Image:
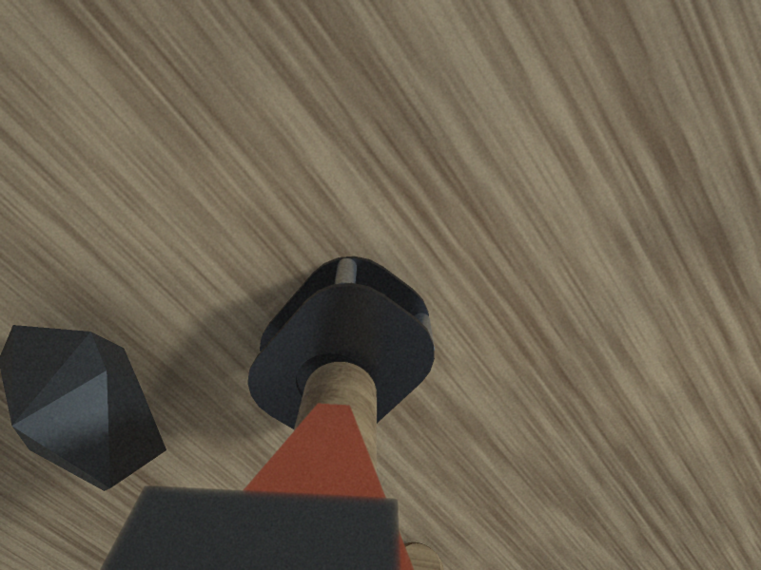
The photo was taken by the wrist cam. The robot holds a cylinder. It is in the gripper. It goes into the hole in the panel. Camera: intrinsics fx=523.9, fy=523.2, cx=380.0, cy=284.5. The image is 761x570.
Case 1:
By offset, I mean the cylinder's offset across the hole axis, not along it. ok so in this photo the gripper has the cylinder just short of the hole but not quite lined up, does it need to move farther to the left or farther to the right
farther to the left
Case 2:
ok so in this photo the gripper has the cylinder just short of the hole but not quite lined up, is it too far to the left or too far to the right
too far to the right
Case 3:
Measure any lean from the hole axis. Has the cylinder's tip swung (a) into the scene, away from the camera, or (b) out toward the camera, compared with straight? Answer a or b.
a
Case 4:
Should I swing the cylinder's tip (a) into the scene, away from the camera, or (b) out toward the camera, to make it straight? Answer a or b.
b
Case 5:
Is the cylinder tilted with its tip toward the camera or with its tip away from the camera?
It's tilted 10° with its tip away from the camera.
